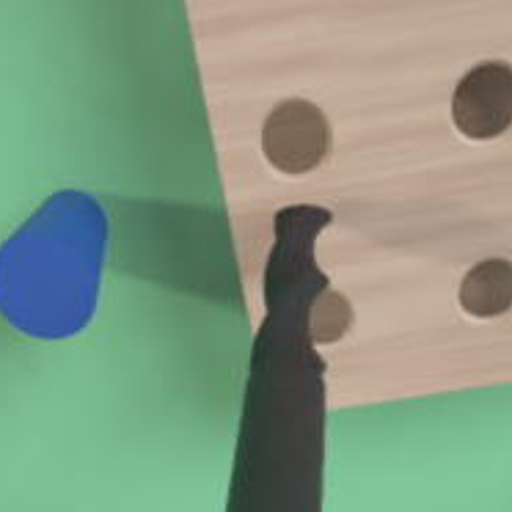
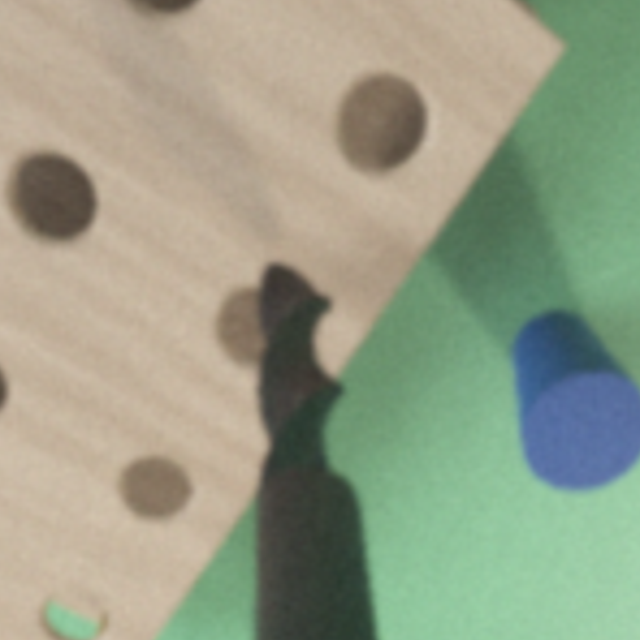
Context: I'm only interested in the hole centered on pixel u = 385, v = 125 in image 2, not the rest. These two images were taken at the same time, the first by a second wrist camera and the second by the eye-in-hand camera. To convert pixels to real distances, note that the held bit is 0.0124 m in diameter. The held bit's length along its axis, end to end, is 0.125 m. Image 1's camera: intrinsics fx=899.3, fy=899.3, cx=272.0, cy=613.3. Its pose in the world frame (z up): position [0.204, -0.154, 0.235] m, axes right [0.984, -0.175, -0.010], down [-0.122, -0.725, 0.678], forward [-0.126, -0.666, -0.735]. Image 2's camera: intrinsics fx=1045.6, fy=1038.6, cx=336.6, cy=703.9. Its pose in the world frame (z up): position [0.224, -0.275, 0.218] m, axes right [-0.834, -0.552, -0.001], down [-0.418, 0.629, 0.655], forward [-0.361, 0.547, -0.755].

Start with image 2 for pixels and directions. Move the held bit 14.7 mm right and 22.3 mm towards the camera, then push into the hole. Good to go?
No. Swing the held bit's tail end 3 deg left, pivoting on its leading end. Then make that move, and slide it straight in.
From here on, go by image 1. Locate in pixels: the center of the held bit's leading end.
(303, 217)
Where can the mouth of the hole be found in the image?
(320, 320)
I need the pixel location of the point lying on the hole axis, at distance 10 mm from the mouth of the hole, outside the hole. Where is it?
(322, 340)
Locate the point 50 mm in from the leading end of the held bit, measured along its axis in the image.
(291, 331)
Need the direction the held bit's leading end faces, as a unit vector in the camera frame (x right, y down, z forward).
[0.06, -0.69, 0.72]
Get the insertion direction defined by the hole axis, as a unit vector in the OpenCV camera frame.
[0.01, -0.68, 0.74]
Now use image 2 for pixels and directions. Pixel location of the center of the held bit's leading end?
(294, 289)
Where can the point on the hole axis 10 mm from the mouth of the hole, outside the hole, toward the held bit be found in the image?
(387, 140)
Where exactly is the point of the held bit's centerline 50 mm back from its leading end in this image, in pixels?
(303, 432)
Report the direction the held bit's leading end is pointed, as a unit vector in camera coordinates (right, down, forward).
[-0.05, -0.67, 0.74]
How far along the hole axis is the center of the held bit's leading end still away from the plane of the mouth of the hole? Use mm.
9.0 mm
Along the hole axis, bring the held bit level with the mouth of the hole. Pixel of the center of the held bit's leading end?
(296, 270)
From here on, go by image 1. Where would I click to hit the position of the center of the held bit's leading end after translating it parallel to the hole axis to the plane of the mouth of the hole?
(302, 203)
